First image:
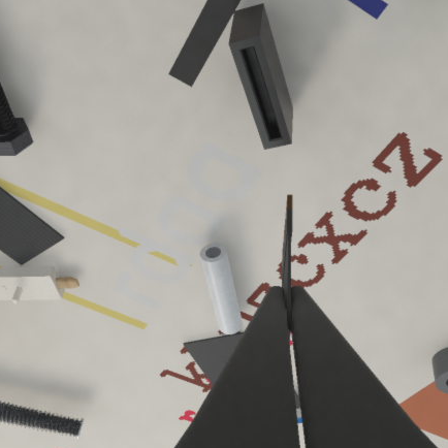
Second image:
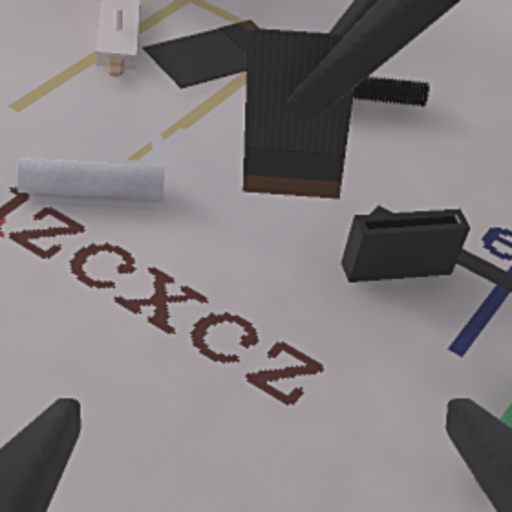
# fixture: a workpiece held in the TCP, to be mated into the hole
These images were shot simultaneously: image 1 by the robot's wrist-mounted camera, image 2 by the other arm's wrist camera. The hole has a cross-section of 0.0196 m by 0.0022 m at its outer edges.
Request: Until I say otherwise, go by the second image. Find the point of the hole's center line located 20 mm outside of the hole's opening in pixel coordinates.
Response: (441, 136)
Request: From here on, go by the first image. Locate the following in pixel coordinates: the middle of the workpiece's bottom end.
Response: (287, 225)
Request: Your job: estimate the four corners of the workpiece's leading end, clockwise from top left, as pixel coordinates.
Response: (287, 194), (292, 194), (286, 253), (282, 253)
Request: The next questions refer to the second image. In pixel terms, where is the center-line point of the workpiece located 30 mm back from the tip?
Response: (303, 48)
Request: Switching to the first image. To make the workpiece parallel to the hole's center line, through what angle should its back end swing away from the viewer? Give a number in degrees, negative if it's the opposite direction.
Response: -5.6
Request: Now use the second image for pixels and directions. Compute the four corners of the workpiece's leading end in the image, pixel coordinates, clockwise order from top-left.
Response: (243, 188), (339, 195), (339, 199), (242, 191)
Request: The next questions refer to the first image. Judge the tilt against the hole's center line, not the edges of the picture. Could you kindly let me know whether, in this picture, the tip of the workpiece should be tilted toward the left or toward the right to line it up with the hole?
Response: The tip should be tilted toward the right.
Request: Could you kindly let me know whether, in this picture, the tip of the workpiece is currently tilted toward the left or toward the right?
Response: The tip is tilted toward the left.
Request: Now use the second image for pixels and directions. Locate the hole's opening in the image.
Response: (412, 221)
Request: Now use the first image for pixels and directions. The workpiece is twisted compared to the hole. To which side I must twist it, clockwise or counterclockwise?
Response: Counterclockwise
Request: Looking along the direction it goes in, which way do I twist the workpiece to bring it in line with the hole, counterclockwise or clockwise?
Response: Twist it 18.1° counterclockwise.
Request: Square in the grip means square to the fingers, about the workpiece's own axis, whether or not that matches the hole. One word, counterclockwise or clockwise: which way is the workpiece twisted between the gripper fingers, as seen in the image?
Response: clockwise
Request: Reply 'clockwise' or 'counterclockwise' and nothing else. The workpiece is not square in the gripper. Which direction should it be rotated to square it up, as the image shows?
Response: counterclockwise
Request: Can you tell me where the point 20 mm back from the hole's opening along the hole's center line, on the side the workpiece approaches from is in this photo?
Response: (255, 160)
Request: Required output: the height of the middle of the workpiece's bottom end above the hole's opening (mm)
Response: 7.3 mm
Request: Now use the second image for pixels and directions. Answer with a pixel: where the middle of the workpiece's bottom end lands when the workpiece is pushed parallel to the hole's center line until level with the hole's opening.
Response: (284, 223)
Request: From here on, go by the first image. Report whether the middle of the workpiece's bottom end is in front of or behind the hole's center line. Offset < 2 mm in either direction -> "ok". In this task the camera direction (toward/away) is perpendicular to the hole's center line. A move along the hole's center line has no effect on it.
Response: Behind
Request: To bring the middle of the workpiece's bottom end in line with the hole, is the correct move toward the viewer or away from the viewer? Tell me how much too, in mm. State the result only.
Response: Toward, 25.6 mm
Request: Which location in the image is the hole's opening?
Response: (262, 97)
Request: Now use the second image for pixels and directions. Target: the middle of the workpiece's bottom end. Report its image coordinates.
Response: (291, 193)
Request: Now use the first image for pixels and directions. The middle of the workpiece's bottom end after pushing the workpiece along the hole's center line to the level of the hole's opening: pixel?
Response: (287, 203)
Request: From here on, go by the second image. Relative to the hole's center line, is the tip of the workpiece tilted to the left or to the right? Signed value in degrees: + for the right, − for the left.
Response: +5.3
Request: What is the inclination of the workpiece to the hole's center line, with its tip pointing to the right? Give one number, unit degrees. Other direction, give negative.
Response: +5.3
